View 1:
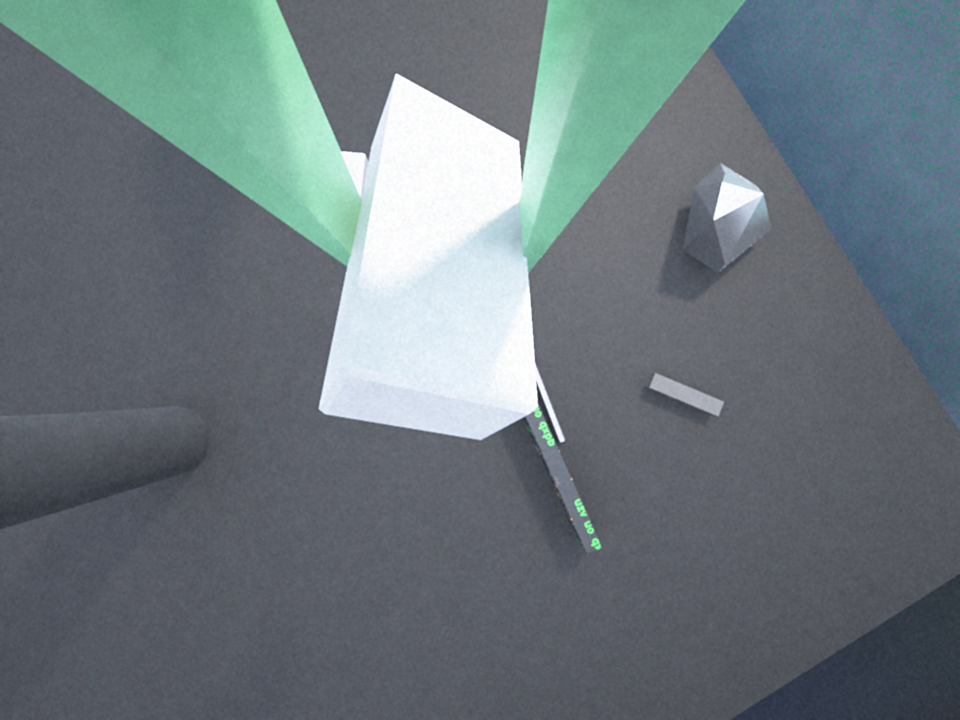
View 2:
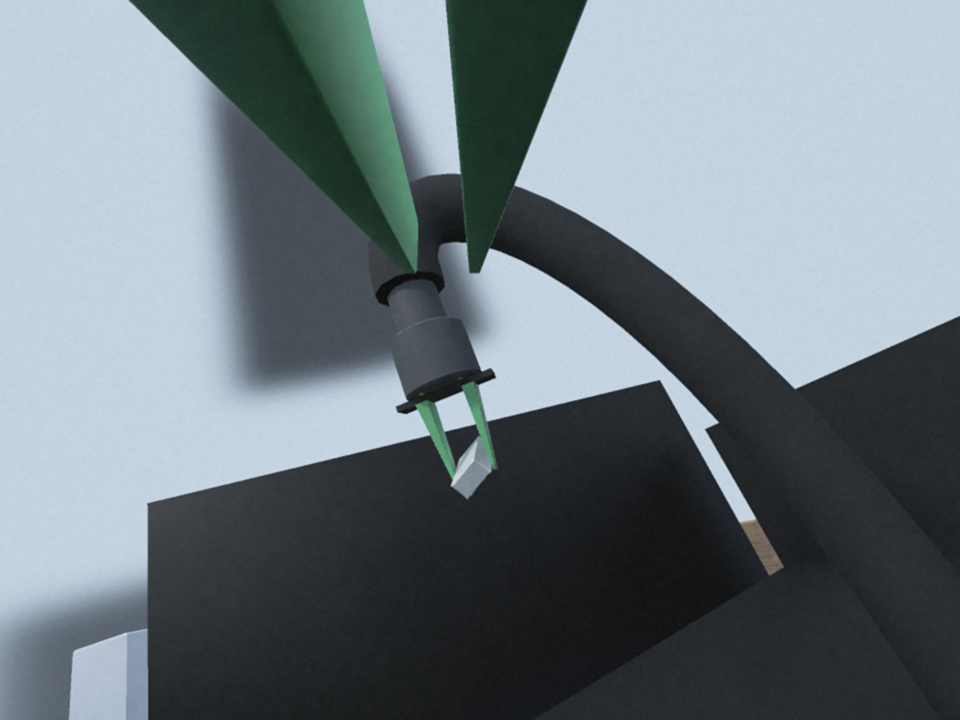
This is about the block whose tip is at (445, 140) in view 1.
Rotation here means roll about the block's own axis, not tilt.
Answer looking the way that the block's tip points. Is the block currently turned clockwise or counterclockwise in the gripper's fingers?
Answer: Clockwise

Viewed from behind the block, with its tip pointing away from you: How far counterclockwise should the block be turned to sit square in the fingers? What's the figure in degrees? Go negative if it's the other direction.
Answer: 29

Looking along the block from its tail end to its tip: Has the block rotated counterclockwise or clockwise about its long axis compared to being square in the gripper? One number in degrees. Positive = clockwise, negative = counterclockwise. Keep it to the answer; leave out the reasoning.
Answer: 29

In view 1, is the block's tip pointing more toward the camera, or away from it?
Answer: Away

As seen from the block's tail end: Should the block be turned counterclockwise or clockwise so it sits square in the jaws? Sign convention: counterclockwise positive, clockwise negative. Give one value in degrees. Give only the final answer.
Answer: 29
